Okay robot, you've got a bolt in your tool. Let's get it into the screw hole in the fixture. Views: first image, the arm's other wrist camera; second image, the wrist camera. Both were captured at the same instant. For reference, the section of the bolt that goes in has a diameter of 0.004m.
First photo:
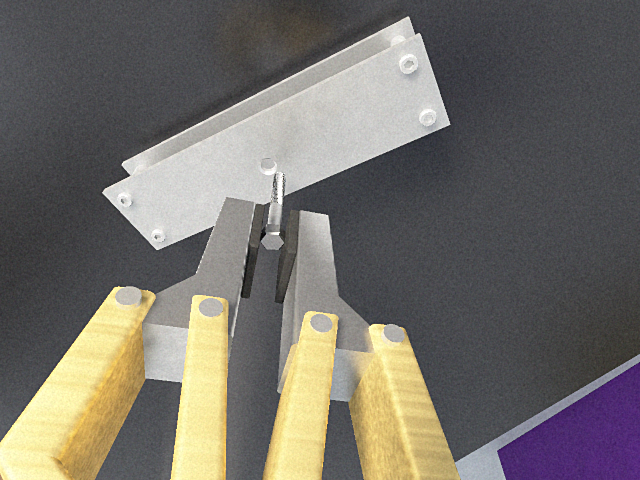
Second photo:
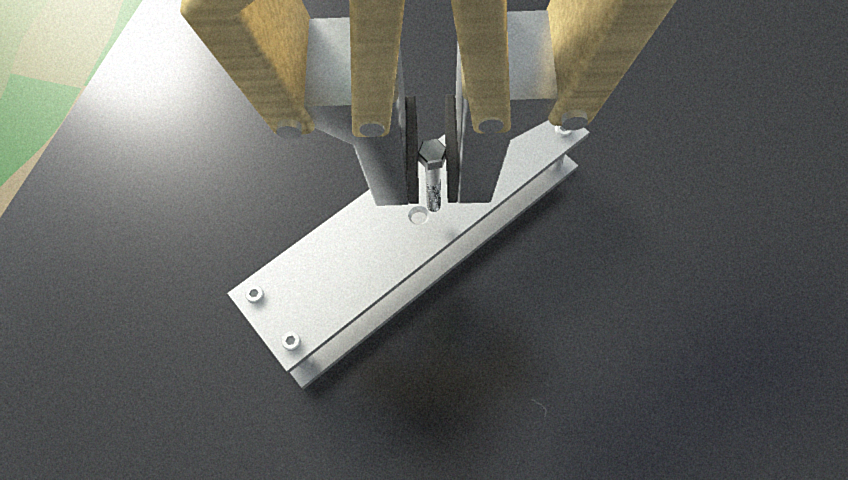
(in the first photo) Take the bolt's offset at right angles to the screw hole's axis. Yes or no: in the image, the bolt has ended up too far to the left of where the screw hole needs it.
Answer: No

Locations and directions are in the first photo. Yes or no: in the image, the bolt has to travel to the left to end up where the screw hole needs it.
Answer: Yes

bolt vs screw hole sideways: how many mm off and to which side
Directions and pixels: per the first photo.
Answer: 4 mm, right

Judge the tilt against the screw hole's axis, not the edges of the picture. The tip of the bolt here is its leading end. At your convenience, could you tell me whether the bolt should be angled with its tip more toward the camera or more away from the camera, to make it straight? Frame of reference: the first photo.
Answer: Away

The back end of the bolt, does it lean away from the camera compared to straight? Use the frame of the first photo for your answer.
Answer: Yes
